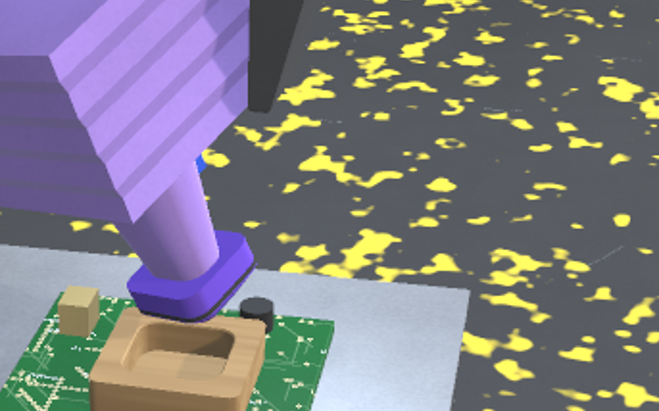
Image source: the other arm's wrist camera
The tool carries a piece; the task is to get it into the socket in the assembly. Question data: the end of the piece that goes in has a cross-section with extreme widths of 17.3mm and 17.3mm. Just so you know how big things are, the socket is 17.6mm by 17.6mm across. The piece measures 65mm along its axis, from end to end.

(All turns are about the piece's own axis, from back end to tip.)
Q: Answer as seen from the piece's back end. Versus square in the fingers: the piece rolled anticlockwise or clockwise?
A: Clockwise
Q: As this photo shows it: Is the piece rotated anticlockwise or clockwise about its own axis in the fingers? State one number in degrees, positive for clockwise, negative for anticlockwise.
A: 21.8
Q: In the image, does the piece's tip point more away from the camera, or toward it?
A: Away
